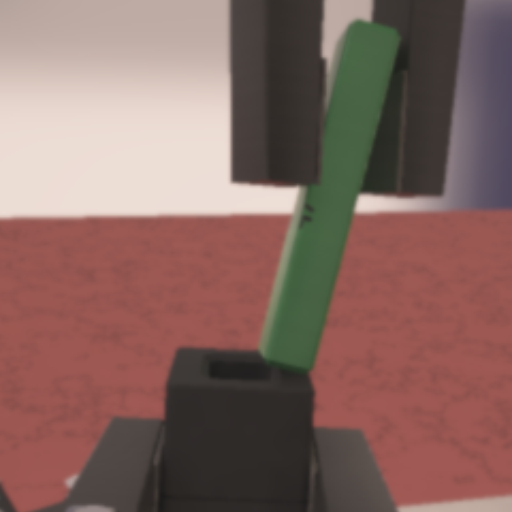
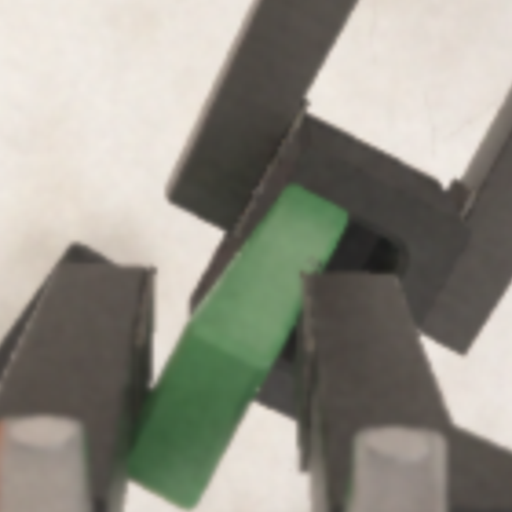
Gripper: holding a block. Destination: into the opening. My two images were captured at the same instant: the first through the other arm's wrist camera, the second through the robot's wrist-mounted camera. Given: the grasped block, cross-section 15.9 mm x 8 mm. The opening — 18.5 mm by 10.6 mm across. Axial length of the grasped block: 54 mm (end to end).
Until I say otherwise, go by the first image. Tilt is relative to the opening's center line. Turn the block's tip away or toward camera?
away
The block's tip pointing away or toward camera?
toward
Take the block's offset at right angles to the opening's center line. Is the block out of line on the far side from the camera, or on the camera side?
On the camera side, 2.6 mm.
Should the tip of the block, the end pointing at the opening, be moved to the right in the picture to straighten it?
Yes
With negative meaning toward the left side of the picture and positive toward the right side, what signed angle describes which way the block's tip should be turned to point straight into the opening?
+11.1°
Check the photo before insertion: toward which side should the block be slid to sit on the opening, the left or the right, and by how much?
The left, 7.0 mm
